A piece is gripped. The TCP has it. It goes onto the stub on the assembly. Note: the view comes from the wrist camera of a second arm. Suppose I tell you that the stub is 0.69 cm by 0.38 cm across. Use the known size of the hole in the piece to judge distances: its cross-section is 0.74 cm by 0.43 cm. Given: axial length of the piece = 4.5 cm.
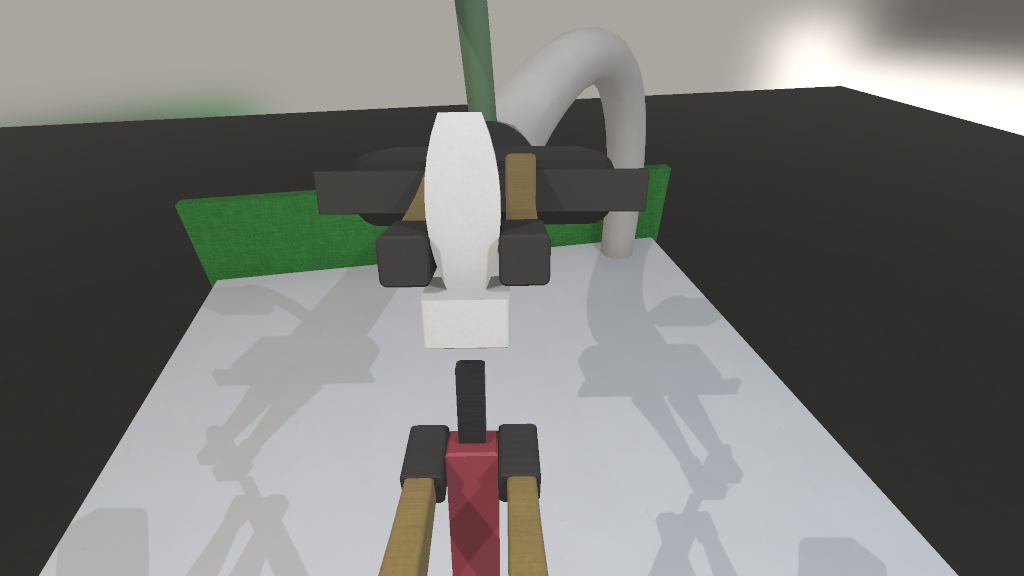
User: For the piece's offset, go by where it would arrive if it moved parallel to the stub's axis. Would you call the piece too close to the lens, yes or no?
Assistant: Yes

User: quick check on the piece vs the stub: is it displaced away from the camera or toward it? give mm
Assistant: toward the camera, 6 mm

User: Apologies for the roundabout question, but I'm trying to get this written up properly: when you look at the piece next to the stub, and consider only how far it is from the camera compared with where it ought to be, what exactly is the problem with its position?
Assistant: It's too close to the camera
